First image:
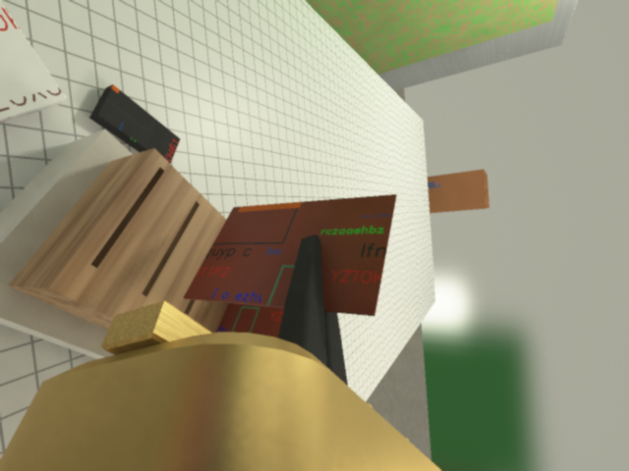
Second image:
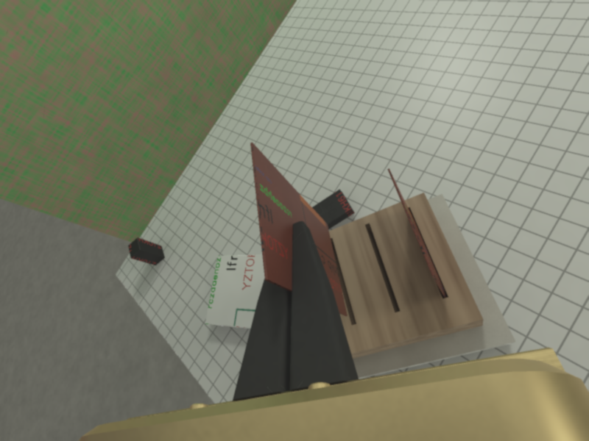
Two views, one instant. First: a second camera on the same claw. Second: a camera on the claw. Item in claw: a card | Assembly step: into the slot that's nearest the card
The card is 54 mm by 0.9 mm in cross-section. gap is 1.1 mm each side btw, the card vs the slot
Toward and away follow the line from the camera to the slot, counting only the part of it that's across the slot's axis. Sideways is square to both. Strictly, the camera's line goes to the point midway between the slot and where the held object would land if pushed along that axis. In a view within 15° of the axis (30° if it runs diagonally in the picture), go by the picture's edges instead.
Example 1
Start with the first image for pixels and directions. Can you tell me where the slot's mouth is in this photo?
(173, 245)

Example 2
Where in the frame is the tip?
(210, 248)

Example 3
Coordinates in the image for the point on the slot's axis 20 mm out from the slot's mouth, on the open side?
(200, 243)

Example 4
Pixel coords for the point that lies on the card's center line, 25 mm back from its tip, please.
(252, 248)

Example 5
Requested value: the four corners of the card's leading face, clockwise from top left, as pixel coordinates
(232, 209), (232, 210), (185, 296), (184, 295)

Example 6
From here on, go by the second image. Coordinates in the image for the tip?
(336, 267)

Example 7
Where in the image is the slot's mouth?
(341, 278)

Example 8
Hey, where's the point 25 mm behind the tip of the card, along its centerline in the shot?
(320, 254)

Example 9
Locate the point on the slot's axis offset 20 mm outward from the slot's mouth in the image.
(329, 271)

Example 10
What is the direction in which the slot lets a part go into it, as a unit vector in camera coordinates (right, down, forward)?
[0.47, 0.35, 0.81]

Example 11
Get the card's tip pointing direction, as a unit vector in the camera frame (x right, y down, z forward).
[0.41, 0.37, 0.83]

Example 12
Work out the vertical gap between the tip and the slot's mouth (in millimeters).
22

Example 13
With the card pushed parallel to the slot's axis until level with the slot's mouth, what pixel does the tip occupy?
(348, 275)

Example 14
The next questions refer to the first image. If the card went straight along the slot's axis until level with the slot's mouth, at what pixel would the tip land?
(181, 250)

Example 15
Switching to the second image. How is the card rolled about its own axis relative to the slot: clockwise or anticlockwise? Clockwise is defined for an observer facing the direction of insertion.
Clockwise

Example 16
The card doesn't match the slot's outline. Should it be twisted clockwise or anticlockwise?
anticlockwise

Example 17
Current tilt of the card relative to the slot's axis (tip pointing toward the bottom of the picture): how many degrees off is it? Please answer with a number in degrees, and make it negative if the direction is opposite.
3

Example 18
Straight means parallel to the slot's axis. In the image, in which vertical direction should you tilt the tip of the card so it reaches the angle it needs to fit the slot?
Up

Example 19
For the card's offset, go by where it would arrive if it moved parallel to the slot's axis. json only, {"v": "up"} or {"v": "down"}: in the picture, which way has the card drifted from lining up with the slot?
{"v": "up"}

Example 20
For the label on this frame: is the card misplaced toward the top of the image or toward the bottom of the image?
Top

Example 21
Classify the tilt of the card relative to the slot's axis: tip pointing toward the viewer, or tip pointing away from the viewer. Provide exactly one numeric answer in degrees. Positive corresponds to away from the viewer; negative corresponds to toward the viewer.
2

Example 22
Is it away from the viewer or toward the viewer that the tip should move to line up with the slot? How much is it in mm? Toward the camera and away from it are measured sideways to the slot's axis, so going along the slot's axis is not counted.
3 mm away

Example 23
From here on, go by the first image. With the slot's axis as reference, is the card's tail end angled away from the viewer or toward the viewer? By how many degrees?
3° away

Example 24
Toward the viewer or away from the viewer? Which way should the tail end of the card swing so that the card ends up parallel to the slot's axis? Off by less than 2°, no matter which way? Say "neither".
Toward
